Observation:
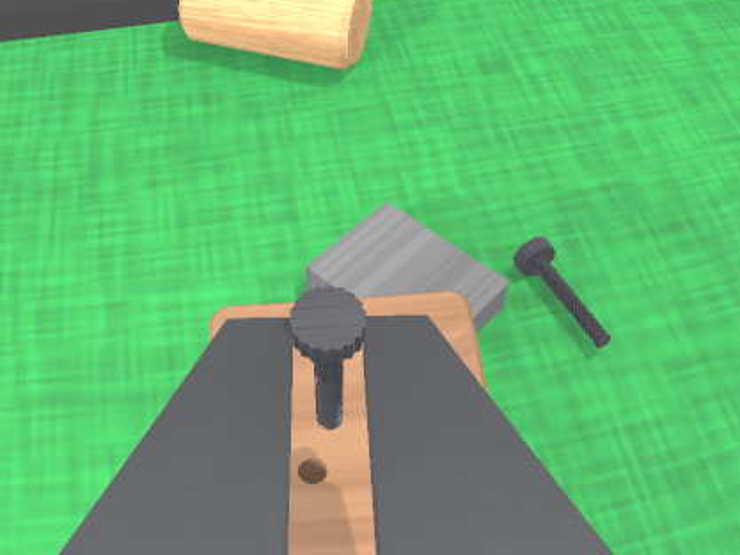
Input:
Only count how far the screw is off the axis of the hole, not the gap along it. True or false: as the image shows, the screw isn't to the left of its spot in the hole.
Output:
True
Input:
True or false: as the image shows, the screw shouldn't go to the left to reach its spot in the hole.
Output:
False
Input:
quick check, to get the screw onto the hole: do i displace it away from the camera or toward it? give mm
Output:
toward the camera, 3 mm
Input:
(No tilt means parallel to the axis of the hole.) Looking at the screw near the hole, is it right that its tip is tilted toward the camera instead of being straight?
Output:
No
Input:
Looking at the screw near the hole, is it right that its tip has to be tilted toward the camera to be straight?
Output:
Yes
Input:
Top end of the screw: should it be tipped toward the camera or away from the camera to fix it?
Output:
away
